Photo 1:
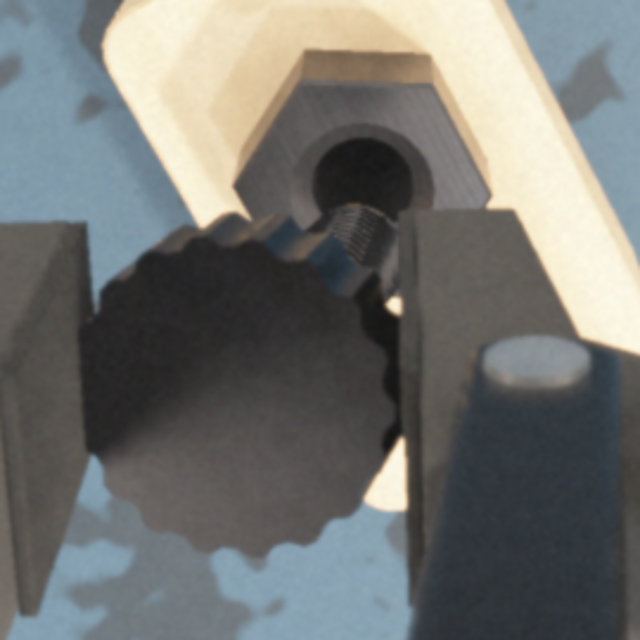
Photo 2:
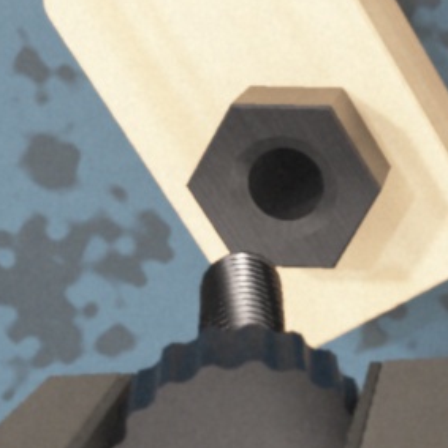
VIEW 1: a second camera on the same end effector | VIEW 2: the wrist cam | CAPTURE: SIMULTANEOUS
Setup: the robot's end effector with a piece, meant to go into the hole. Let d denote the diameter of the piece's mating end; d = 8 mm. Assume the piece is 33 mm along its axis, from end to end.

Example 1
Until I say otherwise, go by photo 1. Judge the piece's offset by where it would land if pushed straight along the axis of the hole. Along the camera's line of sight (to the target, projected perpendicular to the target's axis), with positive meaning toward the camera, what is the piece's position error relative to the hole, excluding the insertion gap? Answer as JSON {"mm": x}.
{"mm": 3.1}
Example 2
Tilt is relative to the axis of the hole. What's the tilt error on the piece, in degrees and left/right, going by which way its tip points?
12° right
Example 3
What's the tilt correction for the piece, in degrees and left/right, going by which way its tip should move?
12° left
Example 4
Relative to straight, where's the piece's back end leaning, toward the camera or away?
It's leaning toward the camera.
